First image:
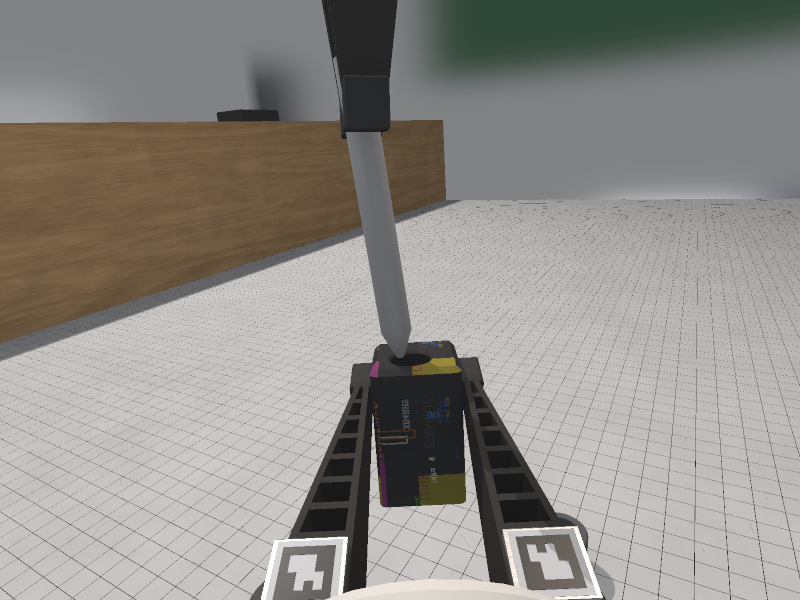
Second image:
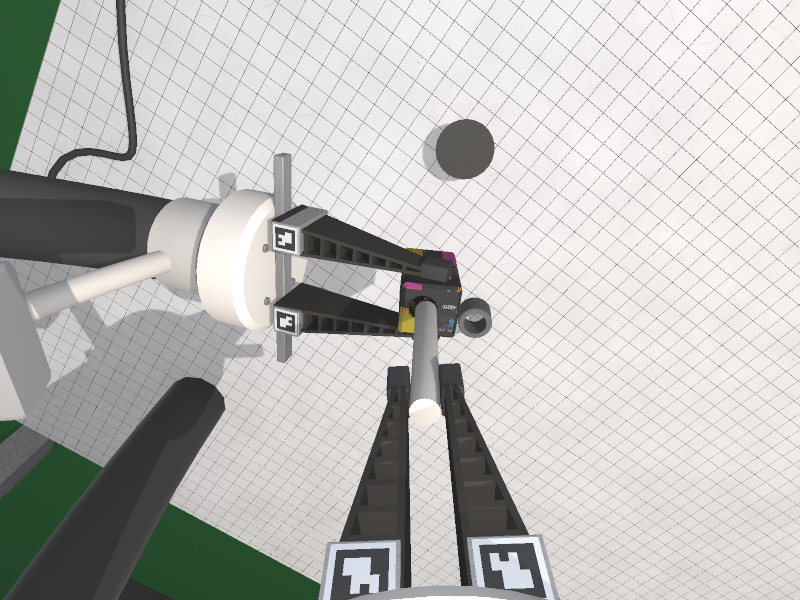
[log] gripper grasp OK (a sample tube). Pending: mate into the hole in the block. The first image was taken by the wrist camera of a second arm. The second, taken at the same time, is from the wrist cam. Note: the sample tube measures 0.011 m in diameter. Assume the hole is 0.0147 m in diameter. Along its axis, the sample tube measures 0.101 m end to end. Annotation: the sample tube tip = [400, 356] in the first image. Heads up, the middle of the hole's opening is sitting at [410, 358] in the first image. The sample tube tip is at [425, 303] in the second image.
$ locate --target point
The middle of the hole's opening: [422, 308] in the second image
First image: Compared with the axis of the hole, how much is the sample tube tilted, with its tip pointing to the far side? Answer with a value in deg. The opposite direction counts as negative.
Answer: +2
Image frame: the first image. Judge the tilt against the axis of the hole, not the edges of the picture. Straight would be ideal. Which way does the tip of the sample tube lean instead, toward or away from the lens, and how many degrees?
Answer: Away from the lens, 2°
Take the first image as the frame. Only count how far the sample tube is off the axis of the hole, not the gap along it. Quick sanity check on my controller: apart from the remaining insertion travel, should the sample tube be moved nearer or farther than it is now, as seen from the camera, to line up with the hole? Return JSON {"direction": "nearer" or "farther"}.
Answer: {"direction": "nearer"}
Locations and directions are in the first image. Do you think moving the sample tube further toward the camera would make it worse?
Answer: No
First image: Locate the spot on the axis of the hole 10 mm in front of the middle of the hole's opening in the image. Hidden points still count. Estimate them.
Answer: [408, 331]
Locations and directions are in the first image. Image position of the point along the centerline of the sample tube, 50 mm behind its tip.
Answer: [377, 219]
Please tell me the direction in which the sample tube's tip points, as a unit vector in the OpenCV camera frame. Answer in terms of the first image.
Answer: [0.15, 0.95, 0.26]
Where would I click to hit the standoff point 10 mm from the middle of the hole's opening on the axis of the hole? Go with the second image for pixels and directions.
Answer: [422, 318]
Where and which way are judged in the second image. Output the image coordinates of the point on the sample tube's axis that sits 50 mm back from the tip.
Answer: [425, 345]
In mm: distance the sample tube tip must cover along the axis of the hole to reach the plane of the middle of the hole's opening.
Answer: 0.3 mm
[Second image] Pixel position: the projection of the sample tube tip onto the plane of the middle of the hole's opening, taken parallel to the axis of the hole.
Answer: [425, 303]
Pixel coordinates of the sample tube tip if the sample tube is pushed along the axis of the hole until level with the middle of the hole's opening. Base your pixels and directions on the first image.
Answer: [400, 357]
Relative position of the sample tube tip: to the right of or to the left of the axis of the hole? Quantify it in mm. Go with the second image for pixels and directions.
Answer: right, 2.0 mm
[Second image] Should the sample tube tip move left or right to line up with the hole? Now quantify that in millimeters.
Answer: left, 2.0 mm
